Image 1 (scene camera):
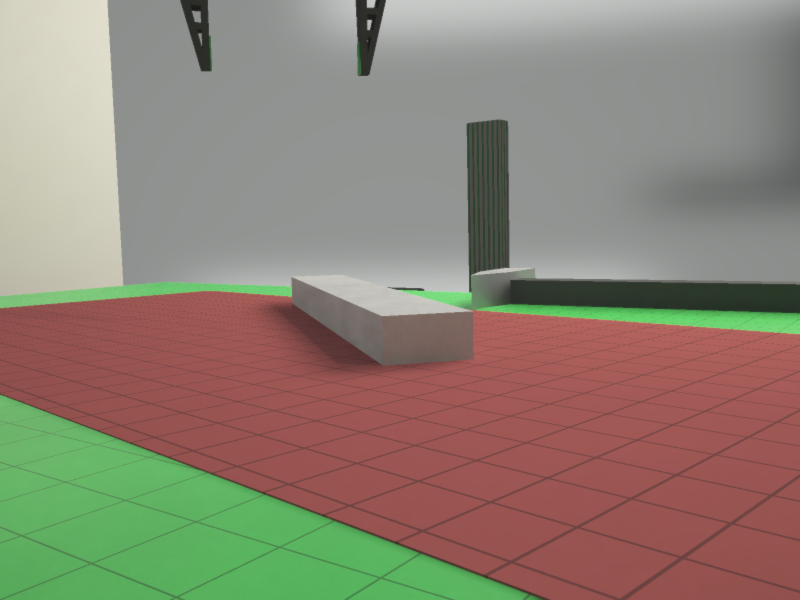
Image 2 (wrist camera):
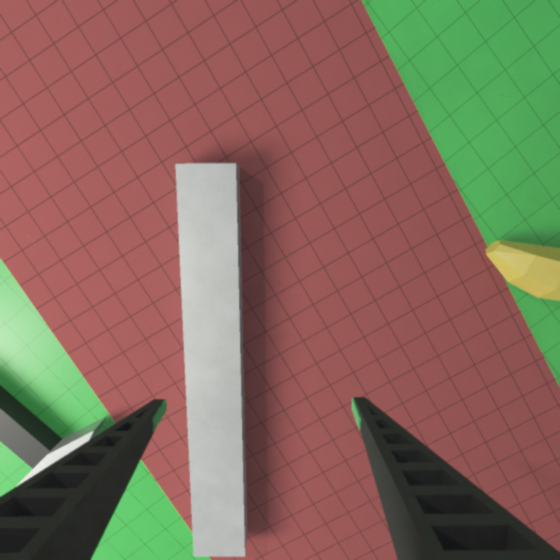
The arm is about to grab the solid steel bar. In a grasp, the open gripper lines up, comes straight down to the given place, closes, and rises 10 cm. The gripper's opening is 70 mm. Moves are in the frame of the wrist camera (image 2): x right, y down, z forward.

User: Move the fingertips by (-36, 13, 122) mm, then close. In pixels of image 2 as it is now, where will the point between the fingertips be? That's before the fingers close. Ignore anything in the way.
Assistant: (215, 368)

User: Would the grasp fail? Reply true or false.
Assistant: false
